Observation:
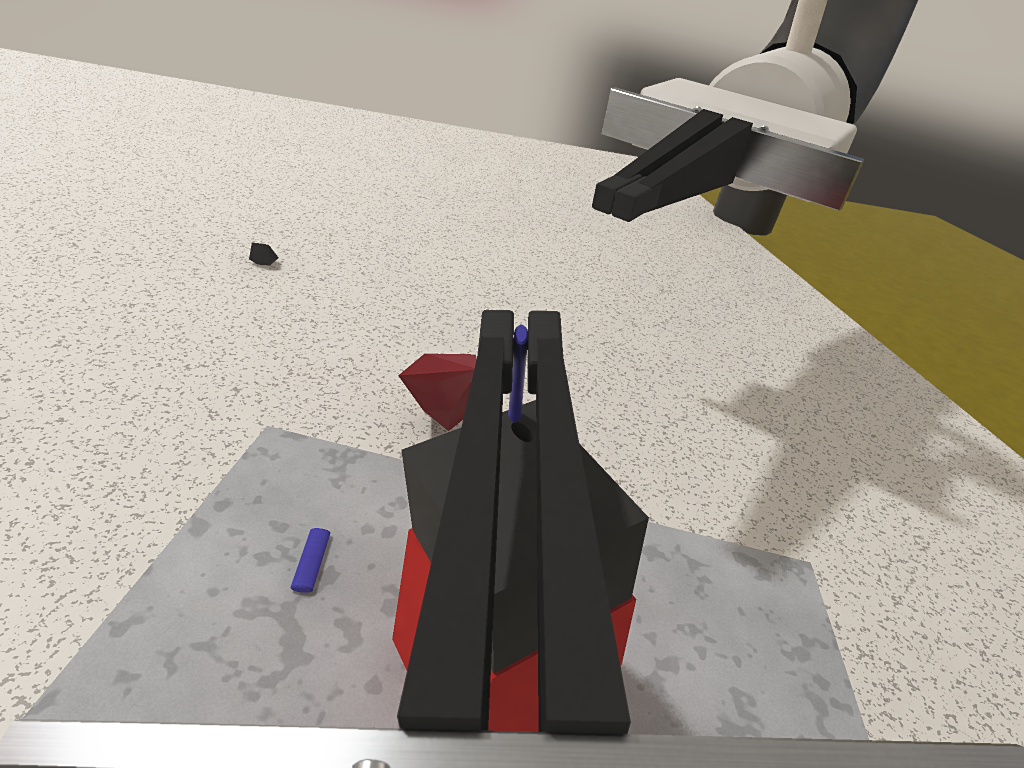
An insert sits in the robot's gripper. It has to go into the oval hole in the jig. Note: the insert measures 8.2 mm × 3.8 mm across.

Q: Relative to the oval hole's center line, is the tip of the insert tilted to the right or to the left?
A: left
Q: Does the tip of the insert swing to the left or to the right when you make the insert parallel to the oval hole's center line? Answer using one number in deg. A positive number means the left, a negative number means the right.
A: -3
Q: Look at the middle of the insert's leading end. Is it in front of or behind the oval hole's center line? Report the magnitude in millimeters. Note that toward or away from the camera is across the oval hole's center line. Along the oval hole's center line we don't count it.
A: behind, 5 mm
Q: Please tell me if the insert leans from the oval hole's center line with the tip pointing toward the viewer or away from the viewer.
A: away
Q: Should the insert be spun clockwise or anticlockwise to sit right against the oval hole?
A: anticlockwise
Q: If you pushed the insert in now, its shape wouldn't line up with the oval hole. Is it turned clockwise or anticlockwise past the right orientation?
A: It's turned clockwise past it.
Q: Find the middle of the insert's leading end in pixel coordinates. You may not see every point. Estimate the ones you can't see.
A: (514, 413)
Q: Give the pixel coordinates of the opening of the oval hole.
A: (521, 431)
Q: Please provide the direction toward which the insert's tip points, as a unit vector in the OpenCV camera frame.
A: [-0.05, 0.73, 0.68]
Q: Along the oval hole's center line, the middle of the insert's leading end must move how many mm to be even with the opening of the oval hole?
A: 2 mm
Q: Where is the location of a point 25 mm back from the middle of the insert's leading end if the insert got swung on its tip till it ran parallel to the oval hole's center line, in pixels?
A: (515, 342)
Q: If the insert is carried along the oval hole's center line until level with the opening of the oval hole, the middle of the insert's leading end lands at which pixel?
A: (514, 419)
